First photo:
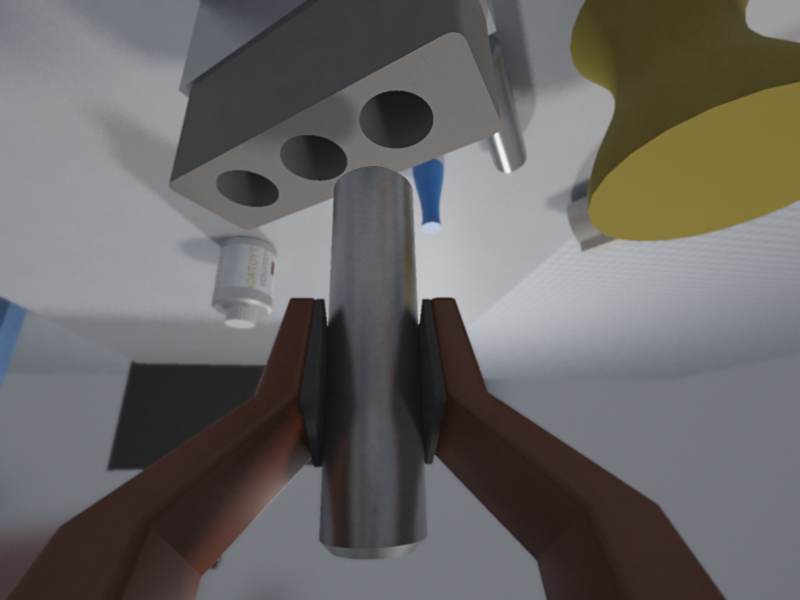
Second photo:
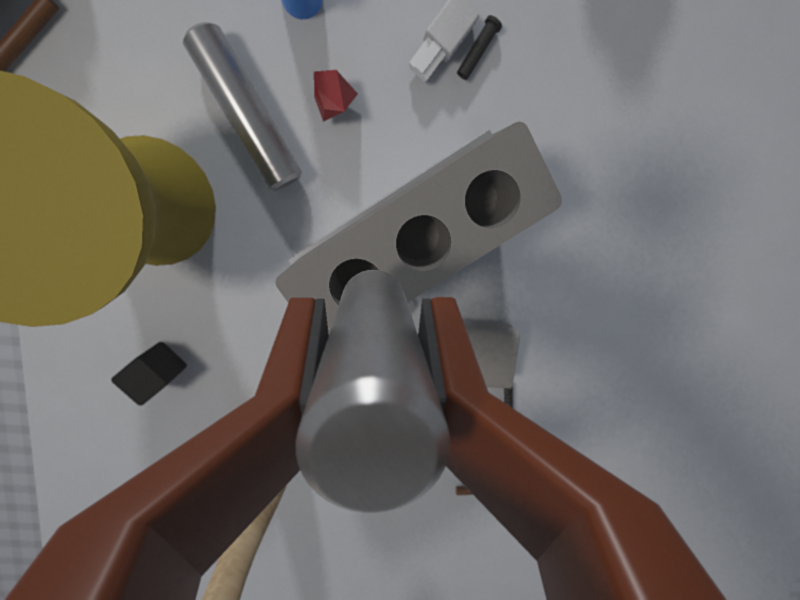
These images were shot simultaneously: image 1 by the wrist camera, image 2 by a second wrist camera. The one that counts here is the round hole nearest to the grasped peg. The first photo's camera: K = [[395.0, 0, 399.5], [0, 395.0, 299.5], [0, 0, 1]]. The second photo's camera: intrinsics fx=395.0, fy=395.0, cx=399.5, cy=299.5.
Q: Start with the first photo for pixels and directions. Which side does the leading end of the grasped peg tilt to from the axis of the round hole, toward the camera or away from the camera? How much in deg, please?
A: 0°

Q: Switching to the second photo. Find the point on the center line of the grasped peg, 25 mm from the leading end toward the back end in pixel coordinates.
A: x=373, y=324

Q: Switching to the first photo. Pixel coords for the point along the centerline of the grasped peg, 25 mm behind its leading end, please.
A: x=373, y=279

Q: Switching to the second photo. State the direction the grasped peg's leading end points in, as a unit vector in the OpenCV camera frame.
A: [-0.06, -0.25, 0.97]

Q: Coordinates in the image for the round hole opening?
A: x=356, y=285

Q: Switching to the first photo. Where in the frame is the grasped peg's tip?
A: x=373, y=187

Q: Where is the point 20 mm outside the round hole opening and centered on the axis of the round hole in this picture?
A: x=397, y=183

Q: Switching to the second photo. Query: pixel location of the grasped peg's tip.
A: x=373, y=299

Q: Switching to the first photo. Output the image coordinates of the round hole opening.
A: x=396, y=121

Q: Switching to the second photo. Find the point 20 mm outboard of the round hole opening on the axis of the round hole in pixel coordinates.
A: x=354, y=299

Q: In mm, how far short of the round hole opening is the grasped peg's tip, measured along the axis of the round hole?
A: 20.8 mm

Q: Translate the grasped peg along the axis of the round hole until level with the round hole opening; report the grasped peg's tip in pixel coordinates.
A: x=373, y=284

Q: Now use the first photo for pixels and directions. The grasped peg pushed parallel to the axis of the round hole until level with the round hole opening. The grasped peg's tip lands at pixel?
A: x=373, y=122

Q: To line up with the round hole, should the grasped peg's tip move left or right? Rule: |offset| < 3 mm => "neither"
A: Right

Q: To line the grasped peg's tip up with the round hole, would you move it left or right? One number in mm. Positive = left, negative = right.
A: -6.0

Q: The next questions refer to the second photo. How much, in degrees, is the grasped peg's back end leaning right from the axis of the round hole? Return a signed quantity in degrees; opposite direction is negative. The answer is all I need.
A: 0
